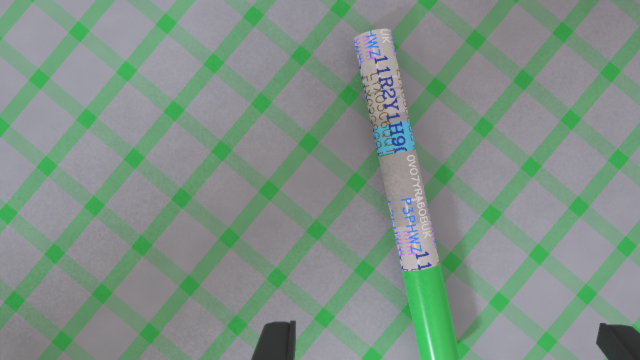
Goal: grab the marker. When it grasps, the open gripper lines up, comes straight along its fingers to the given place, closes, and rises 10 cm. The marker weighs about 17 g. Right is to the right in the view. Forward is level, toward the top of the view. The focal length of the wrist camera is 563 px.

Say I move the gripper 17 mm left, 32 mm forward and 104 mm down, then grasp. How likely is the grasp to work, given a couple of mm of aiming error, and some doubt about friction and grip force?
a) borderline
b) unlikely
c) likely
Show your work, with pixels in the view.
Open fingertips: (266, 191) and (437, 192)
Their height above the table: 6 mm
Way in: clear.
The fingers overlap it by 12 mm from their tips.
Width at the pads: 16 mm
Once gripped, the pads press on it about 5° from head-on.
Weight: about 17 g
Center of mass: (406, 197)
The pads can hold that.
Answer: c

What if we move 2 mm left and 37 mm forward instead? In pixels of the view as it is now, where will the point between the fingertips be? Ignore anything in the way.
(437, 177)

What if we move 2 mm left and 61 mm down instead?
(401, 285)
